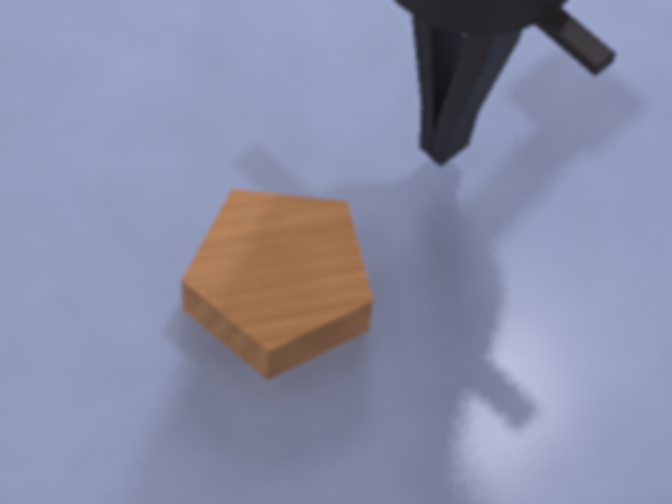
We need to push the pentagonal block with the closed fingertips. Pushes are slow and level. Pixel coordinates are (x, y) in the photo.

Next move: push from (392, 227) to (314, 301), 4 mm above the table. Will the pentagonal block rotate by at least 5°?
Yes.
